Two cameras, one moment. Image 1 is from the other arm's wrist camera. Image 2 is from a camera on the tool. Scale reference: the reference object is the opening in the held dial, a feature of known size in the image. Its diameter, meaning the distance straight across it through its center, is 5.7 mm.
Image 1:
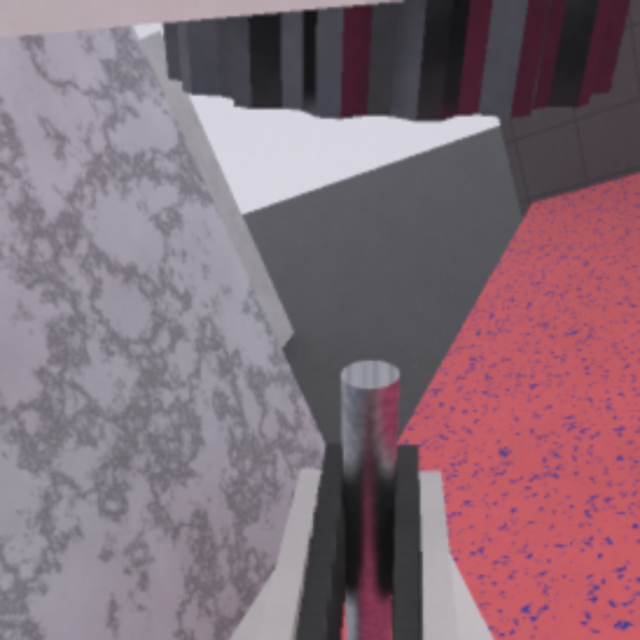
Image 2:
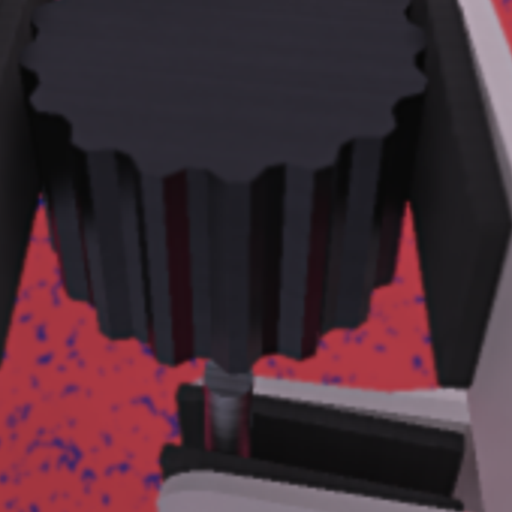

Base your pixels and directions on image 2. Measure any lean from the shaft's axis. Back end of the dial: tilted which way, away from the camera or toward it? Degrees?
Away from the camera, 3°
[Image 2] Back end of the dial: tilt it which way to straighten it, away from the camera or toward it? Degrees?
Toward the camera, 3°
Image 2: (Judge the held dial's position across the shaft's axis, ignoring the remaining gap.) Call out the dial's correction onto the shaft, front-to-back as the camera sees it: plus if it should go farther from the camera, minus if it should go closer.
-1.1 mm
